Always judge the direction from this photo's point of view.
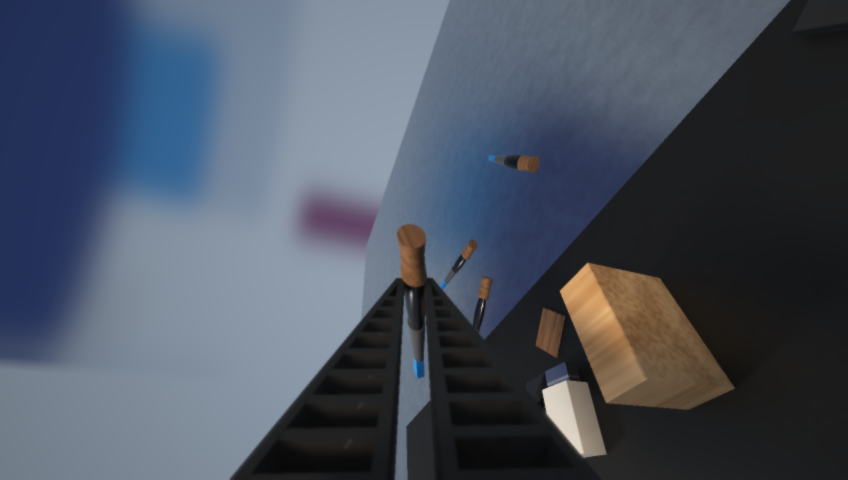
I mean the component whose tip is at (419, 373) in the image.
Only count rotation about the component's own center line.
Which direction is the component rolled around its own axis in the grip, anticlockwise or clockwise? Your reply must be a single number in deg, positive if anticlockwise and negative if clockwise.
16.9
